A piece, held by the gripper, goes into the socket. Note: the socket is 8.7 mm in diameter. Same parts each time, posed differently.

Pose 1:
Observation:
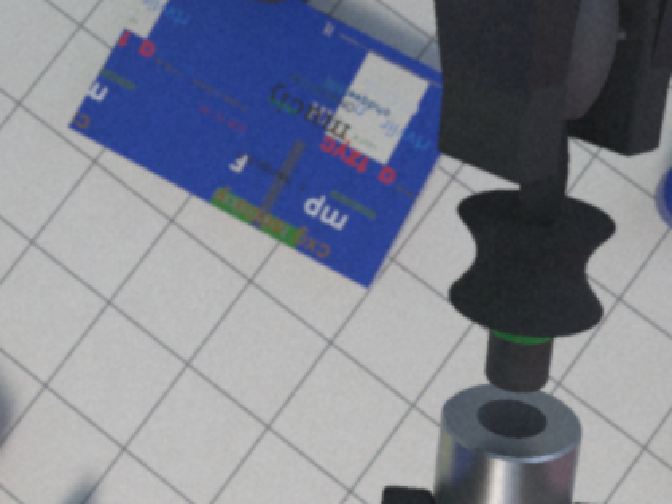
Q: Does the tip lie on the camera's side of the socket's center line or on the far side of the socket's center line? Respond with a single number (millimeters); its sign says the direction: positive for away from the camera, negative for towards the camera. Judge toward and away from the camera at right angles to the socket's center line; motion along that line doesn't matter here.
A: 0

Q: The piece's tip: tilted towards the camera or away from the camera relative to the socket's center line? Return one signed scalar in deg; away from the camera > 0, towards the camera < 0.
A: 0
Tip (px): (516, 377)
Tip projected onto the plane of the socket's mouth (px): (511, 417)

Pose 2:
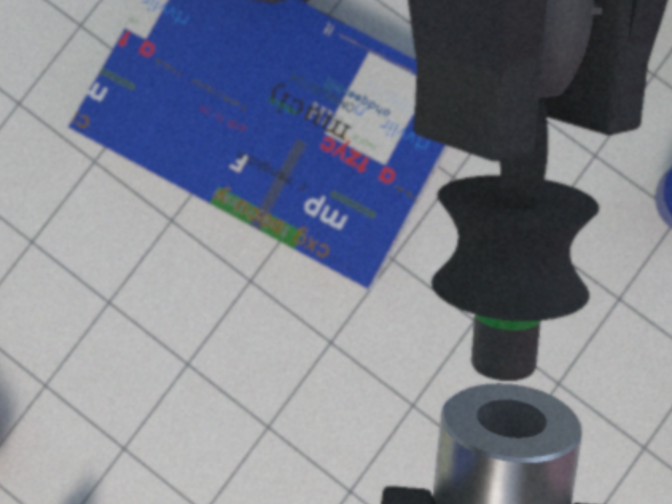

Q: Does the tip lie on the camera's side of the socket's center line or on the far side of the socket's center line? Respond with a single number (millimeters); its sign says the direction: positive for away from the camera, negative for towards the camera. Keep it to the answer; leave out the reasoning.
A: -2

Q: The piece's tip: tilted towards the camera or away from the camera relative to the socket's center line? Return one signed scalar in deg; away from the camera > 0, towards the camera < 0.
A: -1
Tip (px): (503, 366)
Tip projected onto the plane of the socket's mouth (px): (496, 424)

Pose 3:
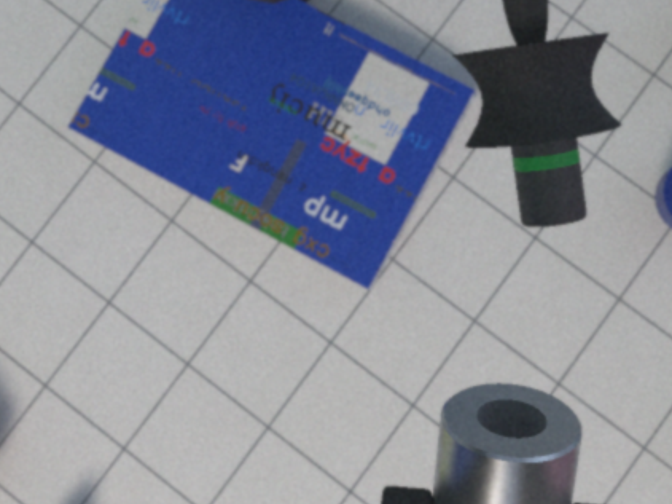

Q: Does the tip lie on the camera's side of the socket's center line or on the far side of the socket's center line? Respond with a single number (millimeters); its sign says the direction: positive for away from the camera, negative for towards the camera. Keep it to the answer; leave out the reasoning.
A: 3

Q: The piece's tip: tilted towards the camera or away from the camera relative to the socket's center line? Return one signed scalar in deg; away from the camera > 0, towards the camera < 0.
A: -10
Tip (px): (554, 220)
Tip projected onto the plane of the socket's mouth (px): (529, 408)
